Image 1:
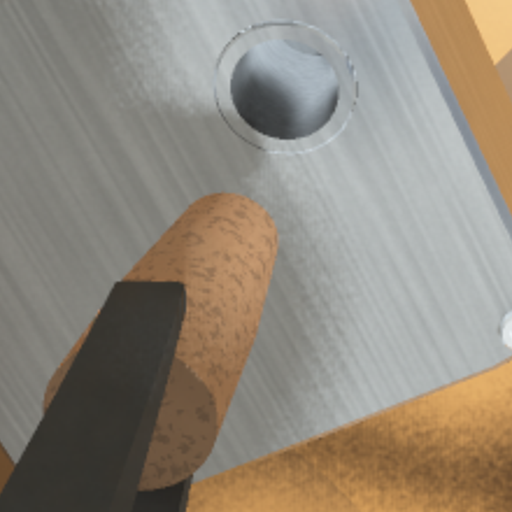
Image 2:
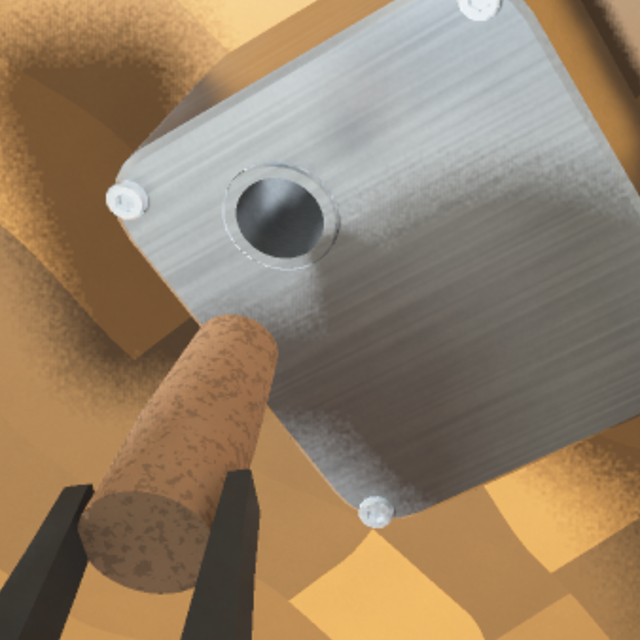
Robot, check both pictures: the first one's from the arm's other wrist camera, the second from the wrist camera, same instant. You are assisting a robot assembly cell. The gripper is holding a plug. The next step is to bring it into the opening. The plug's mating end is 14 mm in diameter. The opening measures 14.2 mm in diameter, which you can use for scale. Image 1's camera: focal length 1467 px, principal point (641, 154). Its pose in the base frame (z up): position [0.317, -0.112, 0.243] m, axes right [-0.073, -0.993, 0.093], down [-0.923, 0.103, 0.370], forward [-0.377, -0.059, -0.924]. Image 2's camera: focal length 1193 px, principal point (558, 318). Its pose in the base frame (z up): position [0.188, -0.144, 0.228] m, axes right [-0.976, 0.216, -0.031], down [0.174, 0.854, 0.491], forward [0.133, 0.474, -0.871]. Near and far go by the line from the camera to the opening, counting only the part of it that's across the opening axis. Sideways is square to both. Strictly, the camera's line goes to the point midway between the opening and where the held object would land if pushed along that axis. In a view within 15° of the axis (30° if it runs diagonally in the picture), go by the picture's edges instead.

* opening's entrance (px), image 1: (284, 90)
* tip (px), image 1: (228, 238)
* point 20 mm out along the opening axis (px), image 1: (262, 144)
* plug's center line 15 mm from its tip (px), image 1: (194, 300)
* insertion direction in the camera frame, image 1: [-0.09, -0.37, 0.92]
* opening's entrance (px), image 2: (279, 218)
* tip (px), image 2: (237, 349)
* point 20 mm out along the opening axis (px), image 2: (248, 276)
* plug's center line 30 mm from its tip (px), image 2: (167, 500)
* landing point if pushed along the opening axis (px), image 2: (302, 223)
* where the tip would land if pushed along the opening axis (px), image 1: (277, 113)
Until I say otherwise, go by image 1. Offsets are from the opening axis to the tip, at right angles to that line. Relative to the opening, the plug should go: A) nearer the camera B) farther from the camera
A
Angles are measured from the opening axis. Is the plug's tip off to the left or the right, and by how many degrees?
The right, 3°
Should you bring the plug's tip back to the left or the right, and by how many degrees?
The left, 3°
